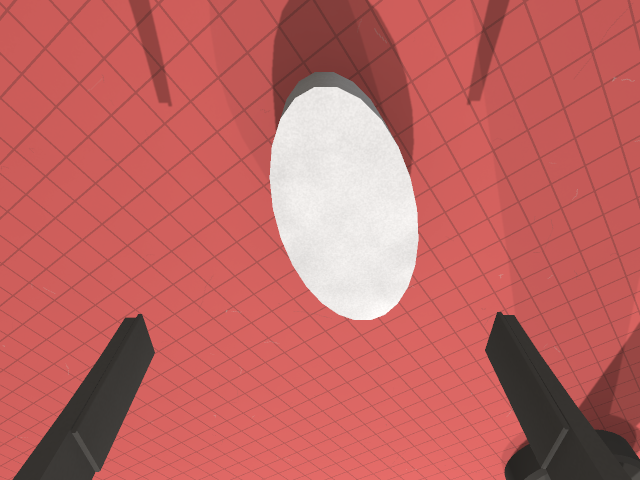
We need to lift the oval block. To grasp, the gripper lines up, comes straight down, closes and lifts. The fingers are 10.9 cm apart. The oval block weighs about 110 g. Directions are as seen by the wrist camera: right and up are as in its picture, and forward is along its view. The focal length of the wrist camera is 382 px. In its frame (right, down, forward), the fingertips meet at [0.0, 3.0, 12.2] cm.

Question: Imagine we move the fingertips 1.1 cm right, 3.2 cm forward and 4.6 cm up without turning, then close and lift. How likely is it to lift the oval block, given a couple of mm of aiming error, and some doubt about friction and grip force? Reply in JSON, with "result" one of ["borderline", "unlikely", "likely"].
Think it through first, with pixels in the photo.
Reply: Open fingertips: [211, 199] and [481, 198]
Their height above the table: 1.4 cm
Way in: clear.
The fingers overlap it by 1.5 cm from their tips.
Width at the pads: 5.3 cm
Once gripped, the pads press on it about 5° from head-on.
Weight: about 110 g
Center of mass: [345, 206], 0.3 cm horizontally from the middle of where it's gripped
The pads can hold that.
Answer: {"result": "likely"}

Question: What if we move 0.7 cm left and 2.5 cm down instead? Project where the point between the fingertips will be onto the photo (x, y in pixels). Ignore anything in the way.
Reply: [298, 411]

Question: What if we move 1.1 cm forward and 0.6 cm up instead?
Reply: [319, 307]

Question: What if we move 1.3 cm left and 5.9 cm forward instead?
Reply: [293, 302]

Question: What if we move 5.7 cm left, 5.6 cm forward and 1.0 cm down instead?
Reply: [197, 325]

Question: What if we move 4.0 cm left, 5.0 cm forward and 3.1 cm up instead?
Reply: [231, 236]
